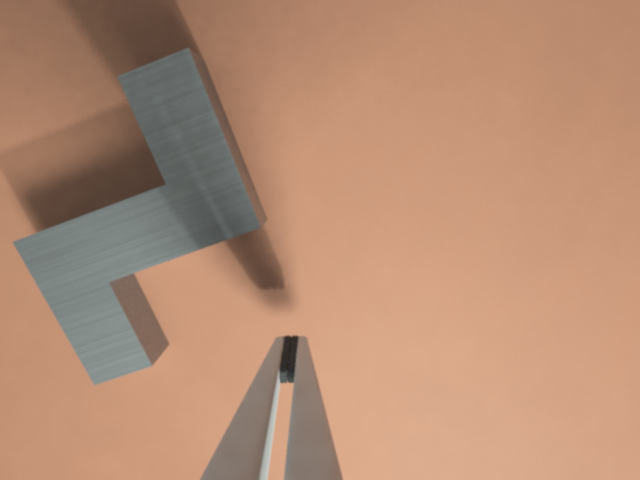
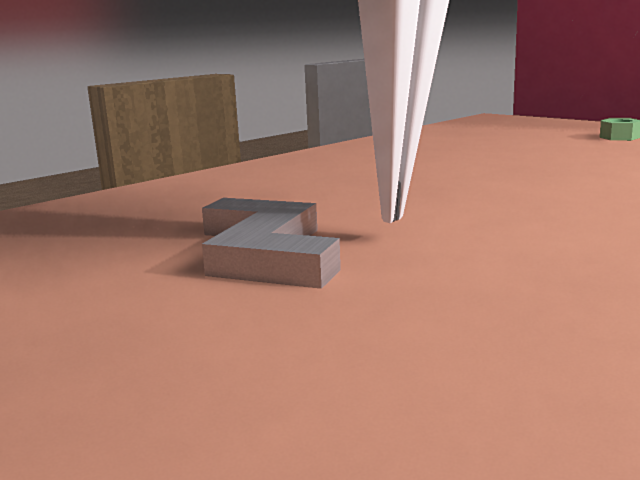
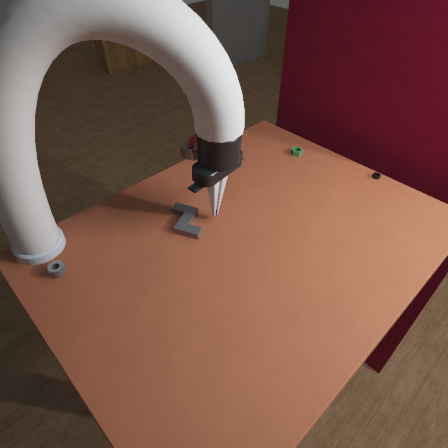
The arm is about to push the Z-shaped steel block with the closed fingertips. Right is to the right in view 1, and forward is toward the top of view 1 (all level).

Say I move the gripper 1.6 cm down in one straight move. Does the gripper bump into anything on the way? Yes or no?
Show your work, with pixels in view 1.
Path of the gripper's tip: (291, 340) to (294, 319)
Height above the table: 0.9 cm to -0.6 cm
After 1.0 cm, a finger hits the table at (298, 331).
Answer: Yes
